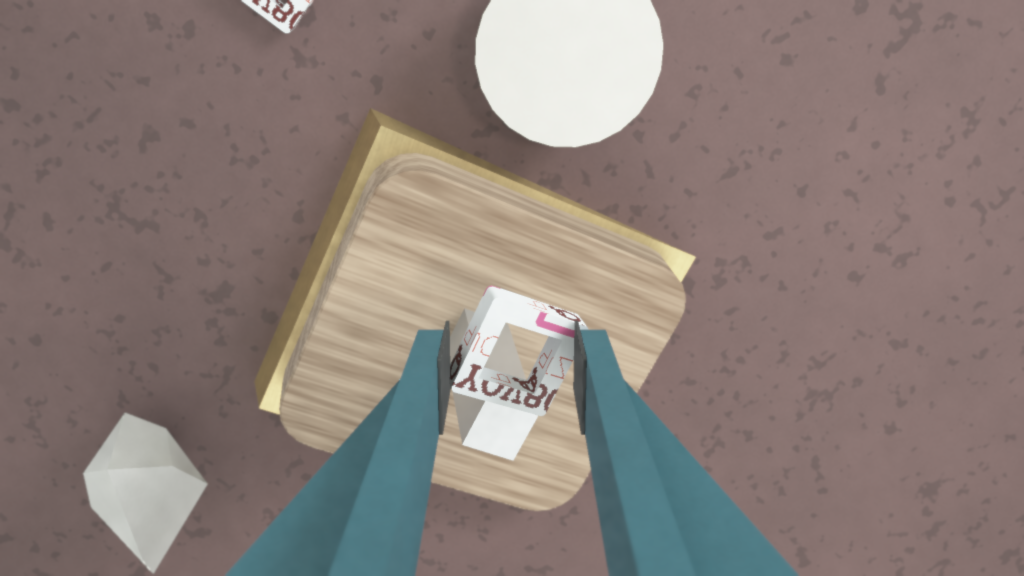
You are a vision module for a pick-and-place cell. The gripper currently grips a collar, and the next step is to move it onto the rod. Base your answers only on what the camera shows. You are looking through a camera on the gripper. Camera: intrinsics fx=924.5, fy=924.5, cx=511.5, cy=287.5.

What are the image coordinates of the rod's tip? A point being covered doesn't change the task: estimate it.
(500,430)

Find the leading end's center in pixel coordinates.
(512,345)

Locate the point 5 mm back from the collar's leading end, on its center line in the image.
(519,357)

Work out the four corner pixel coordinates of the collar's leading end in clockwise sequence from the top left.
(487,283), (580,314), (535,402), (444,376)

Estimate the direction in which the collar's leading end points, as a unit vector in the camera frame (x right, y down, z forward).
[-0.26, -0.41, 0.88]

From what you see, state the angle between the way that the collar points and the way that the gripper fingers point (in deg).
18

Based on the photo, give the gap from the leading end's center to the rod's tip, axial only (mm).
3.6

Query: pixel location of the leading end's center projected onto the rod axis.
(502,440)

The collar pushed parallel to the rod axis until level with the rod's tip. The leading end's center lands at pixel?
(509,336)

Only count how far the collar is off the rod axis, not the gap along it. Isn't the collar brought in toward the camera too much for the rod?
Yes

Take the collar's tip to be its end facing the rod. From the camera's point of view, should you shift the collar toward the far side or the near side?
The far side

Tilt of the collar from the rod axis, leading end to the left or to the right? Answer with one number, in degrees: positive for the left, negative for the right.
+6

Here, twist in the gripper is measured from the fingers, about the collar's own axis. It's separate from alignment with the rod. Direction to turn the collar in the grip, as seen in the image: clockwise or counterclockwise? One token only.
counterclockwise

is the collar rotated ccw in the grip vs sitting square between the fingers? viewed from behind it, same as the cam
no
